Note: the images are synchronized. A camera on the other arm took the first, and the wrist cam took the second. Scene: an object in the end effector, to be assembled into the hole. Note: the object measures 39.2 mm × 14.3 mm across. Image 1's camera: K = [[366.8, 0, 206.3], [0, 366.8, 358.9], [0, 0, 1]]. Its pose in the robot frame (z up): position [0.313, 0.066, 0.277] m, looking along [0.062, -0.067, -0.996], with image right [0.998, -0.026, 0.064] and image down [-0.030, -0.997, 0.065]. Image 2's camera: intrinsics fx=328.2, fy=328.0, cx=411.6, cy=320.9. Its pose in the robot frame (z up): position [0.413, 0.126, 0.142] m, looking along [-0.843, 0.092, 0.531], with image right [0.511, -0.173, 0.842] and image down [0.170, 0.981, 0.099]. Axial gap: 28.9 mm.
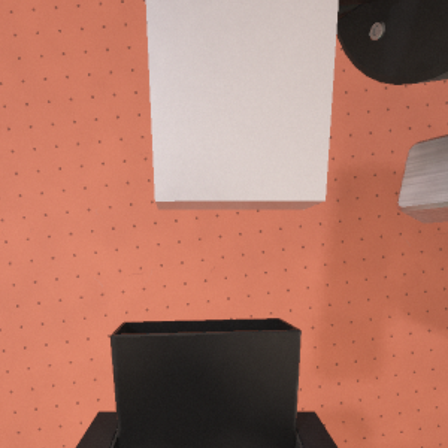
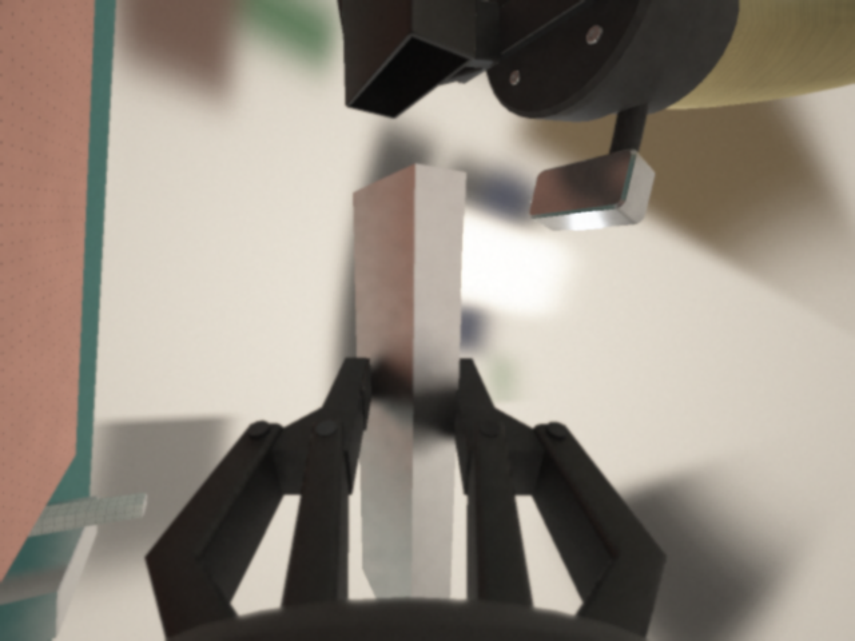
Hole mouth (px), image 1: x=204, y=325
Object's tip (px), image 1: x=236, y=205
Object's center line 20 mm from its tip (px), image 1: x=237, y=113
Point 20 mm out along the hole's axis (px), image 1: x=203, y=243
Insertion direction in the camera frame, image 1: [0.01, 0.97, 0.26]
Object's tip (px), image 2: x=401, y=183
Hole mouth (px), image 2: x=400, y=86
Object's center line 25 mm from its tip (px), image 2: x=401, y=273
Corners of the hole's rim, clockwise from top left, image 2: x=411, y=36, x=470, y=59, x=393, y=118, x=348, y=107
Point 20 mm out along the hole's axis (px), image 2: x=400, y=159
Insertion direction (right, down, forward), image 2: [0.01, -0.98, -0.19]
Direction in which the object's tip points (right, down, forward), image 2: [0.01, -0.98, -0.19]
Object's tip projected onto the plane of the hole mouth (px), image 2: x=401, y=67
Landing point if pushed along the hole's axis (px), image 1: x=235, y=322

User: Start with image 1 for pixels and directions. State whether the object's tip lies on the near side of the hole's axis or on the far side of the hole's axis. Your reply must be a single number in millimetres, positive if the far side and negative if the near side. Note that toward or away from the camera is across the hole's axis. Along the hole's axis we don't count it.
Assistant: +5.4

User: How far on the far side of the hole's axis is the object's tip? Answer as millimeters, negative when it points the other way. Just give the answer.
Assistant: +5.4

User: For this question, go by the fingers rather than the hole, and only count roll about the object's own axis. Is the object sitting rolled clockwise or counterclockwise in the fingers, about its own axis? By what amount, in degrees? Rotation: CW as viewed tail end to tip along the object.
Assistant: Clockwise, 29.9 deg

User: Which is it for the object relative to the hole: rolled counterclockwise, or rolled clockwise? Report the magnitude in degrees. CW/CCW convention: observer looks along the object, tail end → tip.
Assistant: 0.0 deg

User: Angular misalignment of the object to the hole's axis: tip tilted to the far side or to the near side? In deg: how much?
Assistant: 0.0 deg

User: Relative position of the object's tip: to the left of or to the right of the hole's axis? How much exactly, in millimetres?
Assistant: Right, 8.1 mm

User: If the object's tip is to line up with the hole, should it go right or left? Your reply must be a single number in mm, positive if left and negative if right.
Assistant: +8.1

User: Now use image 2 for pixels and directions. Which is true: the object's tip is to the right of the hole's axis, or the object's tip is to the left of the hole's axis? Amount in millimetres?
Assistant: Right, 0.2 mm

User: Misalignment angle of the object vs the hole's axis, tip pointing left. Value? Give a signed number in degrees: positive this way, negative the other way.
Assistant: 0.0
